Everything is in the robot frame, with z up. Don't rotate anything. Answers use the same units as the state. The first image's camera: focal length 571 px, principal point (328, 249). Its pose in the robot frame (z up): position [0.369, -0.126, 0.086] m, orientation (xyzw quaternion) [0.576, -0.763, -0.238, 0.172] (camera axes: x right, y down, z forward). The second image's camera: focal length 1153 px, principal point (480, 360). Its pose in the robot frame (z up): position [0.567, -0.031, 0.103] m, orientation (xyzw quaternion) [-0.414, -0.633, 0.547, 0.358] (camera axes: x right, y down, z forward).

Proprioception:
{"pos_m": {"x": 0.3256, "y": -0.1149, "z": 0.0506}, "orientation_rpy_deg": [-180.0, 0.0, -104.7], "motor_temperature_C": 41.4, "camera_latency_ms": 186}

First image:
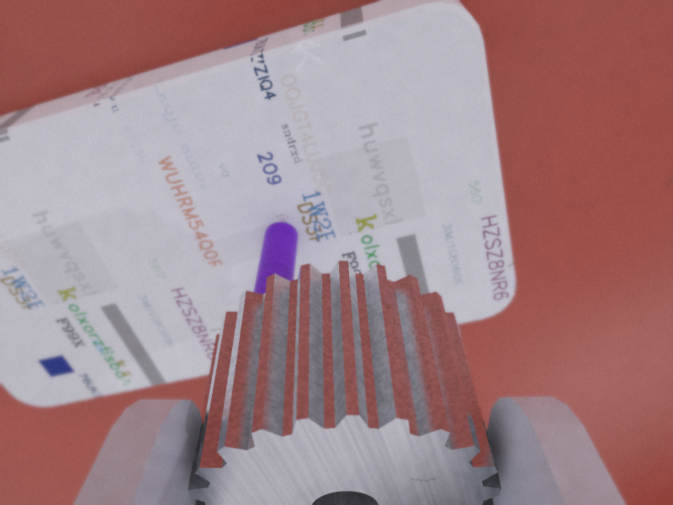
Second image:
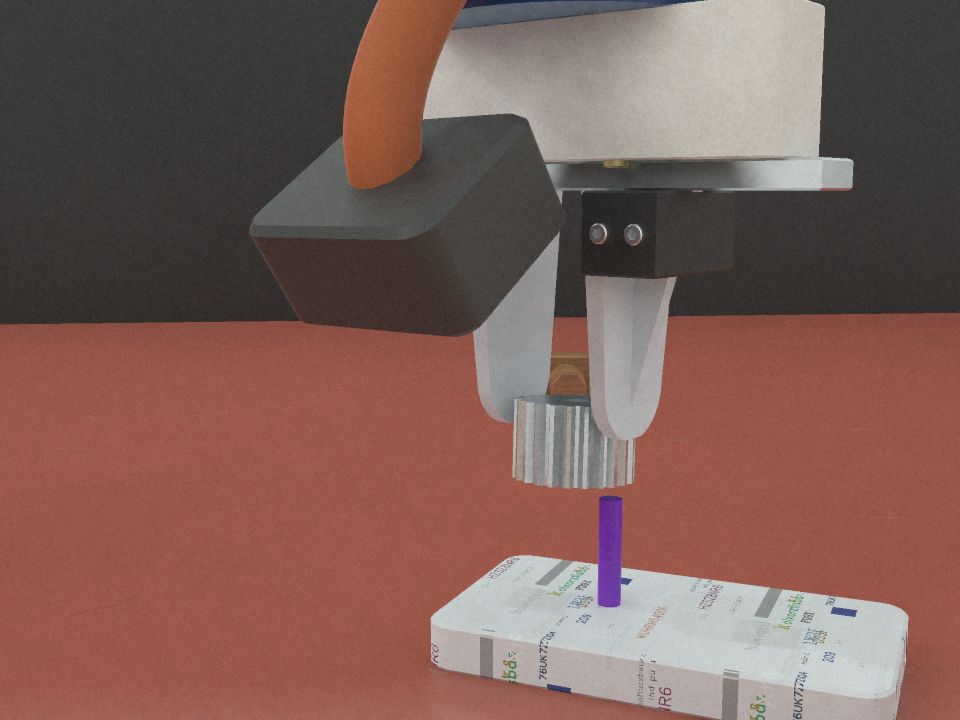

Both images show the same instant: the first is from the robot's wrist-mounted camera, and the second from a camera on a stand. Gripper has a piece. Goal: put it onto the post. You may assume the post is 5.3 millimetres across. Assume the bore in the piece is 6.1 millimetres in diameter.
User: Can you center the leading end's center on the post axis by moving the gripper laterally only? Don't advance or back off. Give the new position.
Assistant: {"x": 0.3258, "y": -0.1058, "z": 0.0506}
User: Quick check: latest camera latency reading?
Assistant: 186 ms
